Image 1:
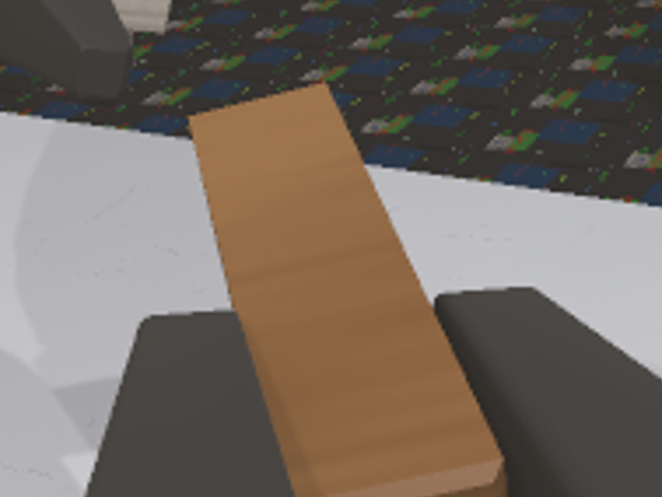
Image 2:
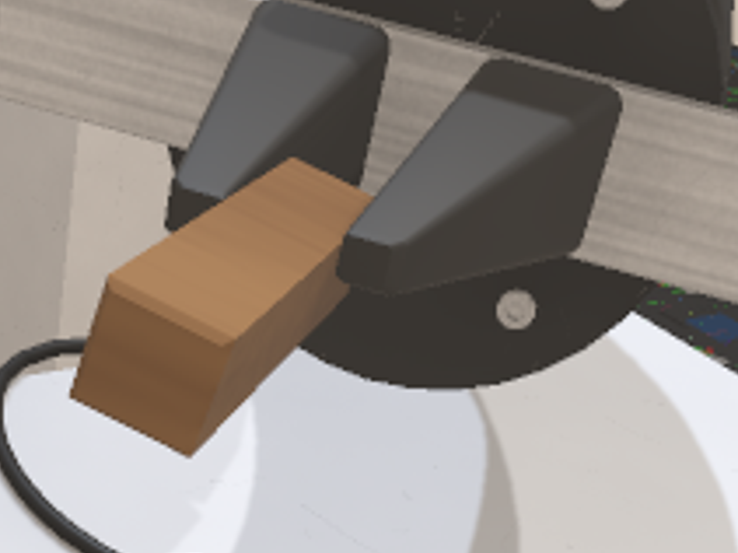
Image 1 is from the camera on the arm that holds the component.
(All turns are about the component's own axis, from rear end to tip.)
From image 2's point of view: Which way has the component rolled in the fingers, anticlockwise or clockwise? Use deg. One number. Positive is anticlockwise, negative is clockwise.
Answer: -10
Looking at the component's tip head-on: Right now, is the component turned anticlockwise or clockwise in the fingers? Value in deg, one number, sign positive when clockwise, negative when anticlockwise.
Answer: 10
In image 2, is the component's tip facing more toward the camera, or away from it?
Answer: Toward
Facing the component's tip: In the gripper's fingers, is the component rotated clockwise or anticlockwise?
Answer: Clockwise
